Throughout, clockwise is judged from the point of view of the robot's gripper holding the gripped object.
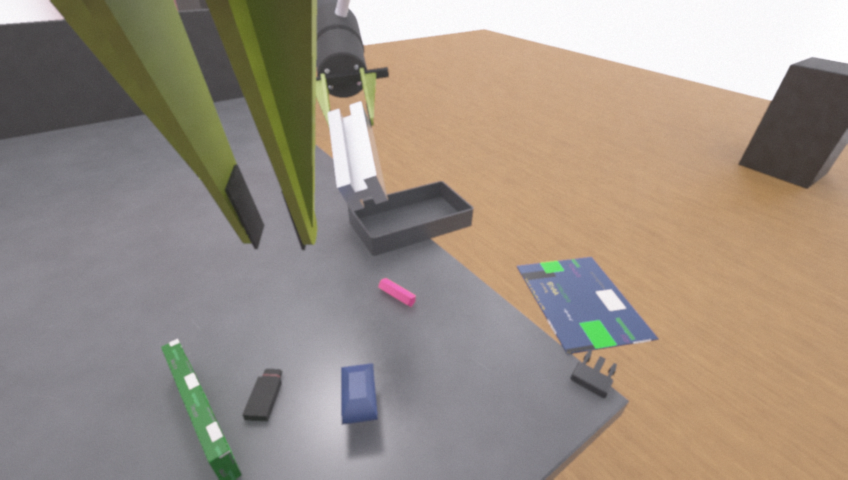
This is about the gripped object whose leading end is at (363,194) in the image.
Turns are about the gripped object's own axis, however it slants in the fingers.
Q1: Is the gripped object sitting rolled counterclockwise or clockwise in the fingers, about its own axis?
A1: clockwise
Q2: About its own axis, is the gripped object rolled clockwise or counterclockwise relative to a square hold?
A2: clockwise
